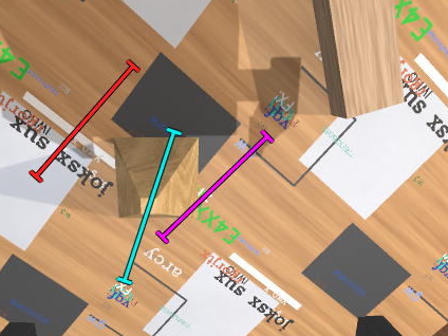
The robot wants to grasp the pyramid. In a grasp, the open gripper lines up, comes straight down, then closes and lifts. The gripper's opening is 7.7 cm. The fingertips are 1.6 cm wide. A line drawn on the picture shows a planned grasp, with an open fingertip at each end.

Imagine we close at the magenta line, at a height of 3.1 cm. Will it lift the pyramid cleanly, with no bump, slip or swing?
No
